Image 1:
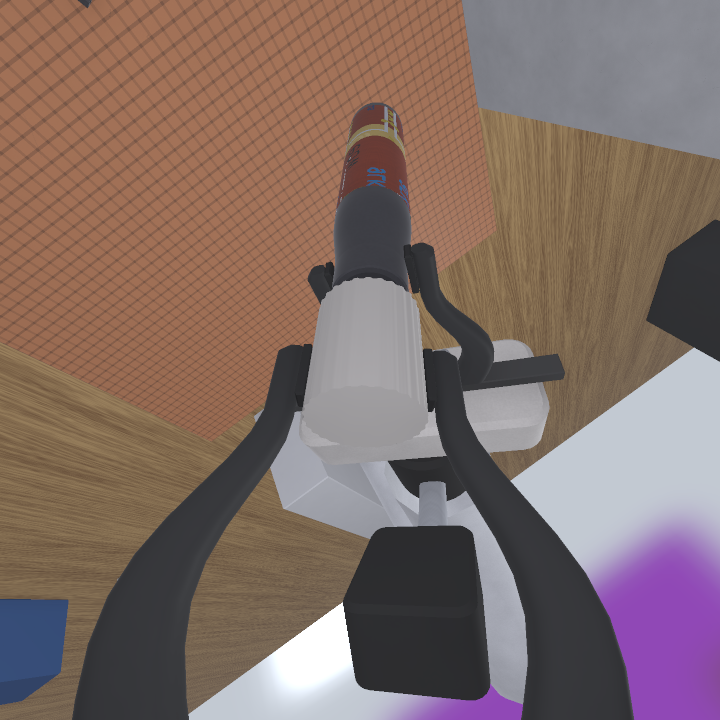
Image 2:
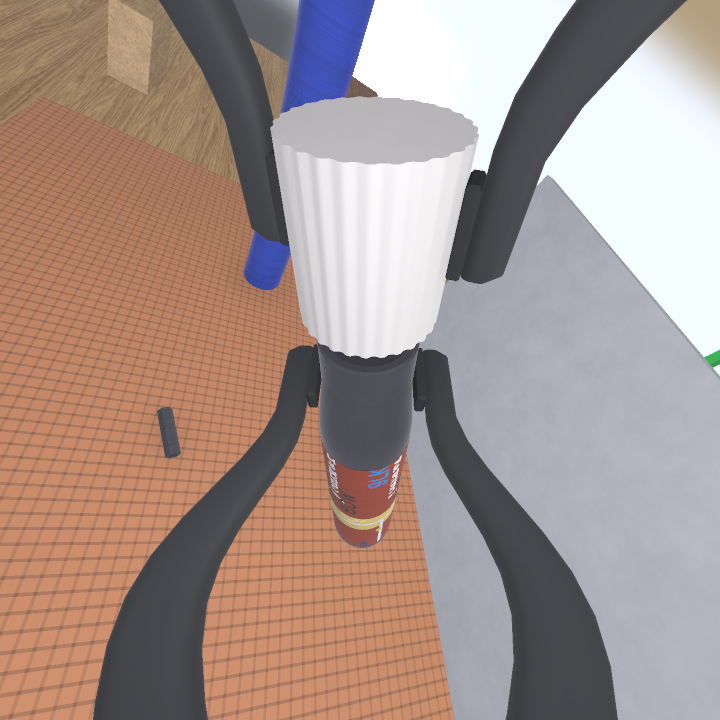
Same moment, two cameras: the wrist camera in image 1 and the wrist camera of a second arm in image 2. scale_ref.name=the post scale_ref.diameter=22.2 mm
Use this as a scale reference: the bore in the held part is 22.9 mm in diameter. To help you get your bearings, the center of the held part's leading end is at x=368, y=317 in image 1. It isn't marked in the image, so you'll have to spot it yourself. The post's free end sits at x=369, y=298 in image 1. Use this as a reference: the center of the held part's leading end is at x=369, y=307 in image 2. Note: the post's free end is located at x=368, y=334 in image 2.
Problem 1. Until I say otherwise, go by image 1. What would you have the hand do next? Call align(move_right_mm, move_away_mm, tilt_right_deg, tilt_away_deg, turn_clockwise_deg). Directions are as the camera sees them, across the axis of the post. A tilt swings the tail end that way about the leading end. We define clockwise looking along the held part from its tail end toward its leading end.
align(0.1, 0.0, 0, 0, 0)
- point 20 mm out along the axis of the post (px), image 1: x=367, y=352
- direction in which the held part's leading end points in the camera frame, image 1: [0.03, -0.78, 0.63]
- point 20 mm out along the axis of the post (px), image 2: x=371, y=251
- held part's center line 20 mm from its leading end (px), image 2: x=372, y=209
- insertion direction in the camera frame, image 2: [-0.02, 0.66, 0.75]
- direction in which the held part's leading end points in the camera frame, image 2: [-0.02, 0.66, 0.76]
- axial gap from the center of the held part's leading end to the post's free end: 8 mm
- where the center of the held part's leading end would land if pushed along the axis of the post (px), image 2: x=368, y=334
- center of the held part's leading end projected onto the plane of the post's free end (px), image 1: x=369, y=298
